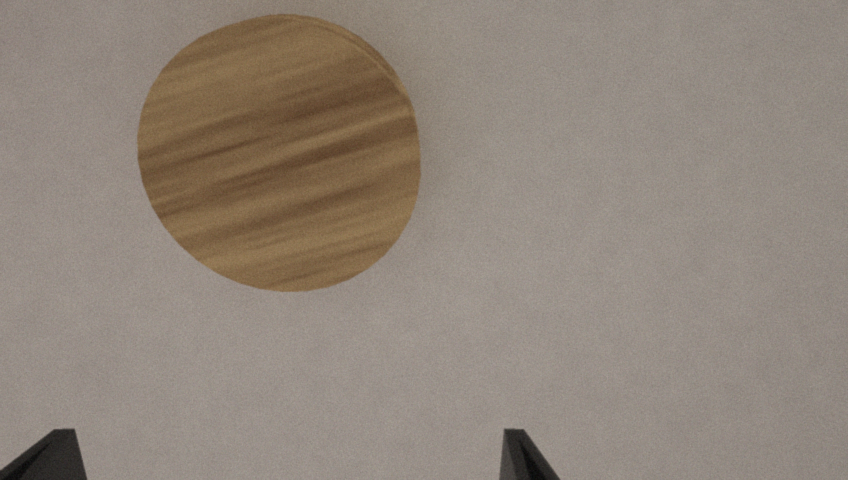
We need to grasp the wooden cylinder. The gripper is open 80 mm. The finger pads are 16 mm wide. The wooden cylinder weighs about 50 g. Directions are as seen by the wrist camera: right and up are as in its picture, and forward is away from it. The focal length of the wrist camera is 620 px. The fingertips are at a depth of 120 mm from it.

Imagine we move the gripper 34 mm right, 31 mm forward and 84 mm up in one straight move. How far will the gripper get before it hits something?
About 86 mm

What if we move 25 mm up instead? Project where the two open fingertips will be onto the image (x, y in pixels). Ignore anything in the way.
[83, 332] and [500, 335]
